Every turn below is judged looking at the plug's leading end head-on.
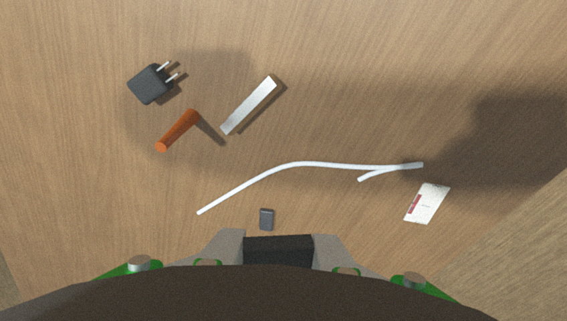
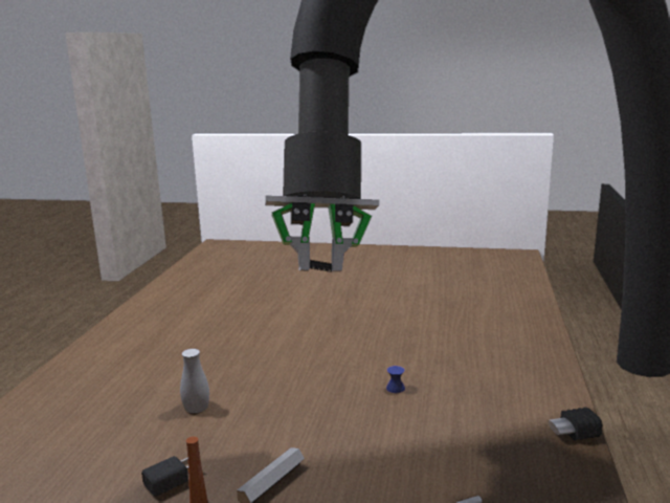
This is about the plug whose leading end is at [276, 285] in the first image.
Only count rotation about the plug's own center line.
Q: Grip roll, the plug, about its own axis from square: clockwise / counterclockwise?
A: clockwise
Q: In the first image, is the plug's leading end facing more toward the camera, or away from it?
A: away
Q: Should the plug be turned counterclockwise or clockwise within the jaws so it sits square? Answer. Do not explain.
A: counterclockwise
